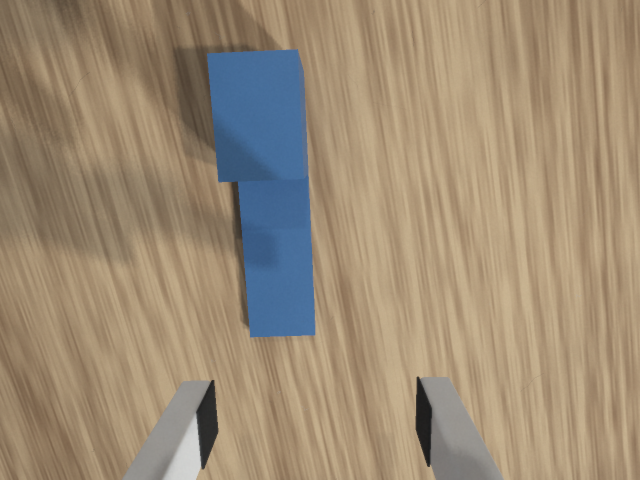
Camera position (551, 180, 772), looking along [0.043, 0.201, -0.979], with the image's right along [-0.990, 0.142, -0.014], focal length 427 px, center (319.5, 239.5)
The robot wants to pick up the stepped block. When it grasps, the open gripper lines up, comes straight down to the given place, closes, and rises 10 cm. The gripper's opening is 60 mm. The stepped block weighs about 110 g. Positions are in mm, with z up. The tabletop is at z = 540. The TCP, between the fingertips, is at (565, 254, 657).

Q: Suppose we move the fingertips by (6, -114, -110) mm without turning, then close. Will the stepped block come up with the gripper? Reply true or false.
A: true

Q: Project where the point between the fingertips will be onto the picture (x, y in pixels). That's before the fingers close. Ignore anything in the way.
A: (275, 73)

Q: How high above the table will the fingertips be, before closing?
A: 7 mm

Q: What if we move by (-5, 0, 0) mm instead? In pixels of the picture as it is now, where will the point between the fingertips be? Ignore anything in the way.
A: (331, 402)

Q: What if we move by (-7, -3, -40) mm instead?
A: (333, 337)
